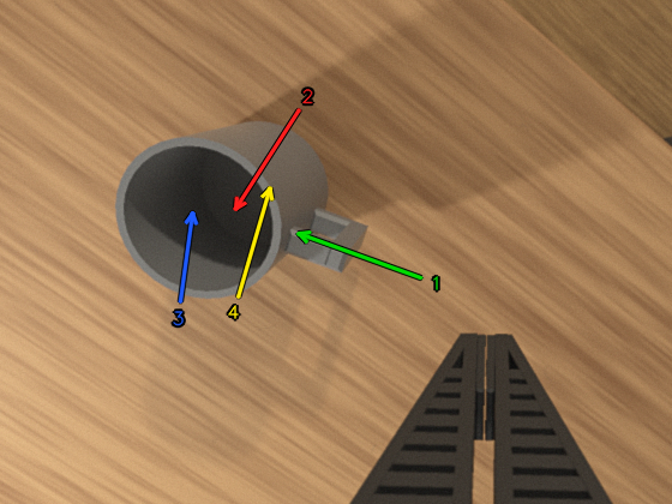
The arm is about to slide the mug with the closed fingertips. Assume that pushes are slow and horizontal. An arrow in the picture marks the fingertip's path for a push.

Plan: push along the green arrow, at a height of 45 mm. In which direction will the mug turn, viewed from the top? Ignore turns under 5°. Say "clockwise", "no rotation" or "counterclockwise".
no rotation
